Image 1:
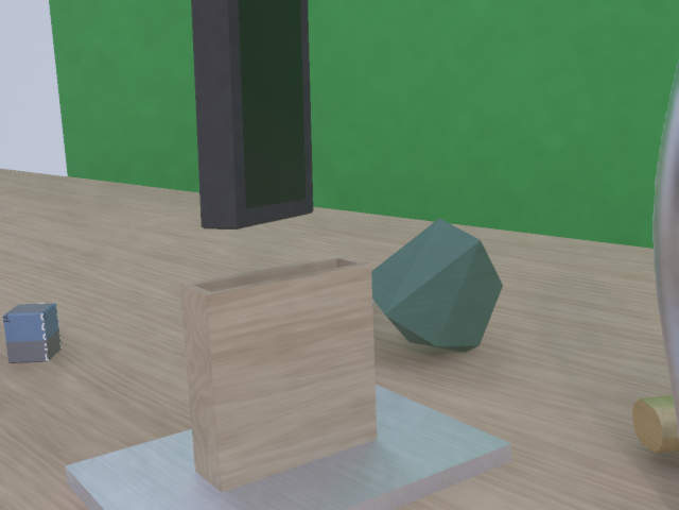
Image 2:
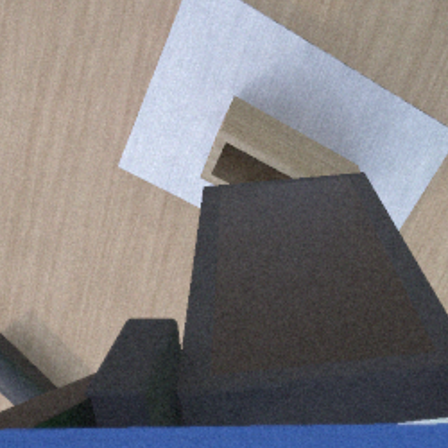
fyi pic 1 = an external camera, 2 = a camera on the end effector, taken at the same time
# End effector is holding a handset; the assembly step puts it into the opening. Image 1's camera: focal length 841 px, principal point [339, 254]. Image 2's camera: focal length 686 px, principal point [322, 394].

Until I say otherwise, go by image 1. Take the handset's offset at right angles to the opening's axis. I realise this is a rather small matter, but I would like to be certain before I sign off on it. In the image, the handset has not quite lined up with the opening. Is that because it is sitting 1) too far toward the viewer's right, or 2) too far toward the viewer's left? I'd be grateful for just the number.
2
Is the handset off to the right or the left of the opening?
It's off to the left.
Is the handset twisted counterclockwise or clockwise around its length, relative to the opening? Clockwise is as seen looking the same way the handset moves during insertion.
Counterclockwise
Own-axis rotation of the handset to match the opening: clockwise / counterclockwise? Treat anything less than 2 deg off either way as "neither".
Clockwise
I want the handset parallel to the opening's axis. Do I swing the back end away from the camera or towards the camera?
Towards
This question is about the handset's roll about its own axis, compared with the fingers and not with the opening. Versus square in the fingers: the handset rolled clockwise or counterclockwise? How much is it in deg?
3 deg counterclockwise
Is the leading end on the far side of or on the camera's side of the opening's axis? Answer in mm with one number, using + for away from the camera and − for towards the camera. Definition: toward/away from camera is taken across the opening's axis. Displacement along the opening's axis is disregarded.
2
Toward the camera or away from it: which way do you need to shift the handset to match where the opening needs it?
Toward
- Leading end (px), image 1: [262, 220]
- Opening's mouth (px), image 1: [278, 273]
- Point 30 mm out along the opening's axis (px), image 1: [273, 171]
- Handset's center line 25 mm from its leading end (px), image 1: [259, 134]
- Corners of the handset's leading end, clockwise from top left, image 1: [204, 228], [283, 213], [311, 213], [235, 229]
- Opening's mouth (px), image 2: [287, 194]
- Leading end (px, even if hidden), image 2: [285, 196]
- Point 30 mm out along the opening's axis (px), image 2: [286, 226]
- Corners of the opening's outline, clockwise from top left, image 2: [225, 141], [360, 214], [343, 243], [211, 174]
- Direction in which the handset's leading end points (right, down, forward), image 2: [-0.11, -0.54, 0.84]
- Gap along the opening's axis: 16 mm
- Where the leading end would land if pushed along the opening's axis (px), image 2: [286, 181]
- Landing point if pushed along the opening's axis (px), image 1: [265, 273]
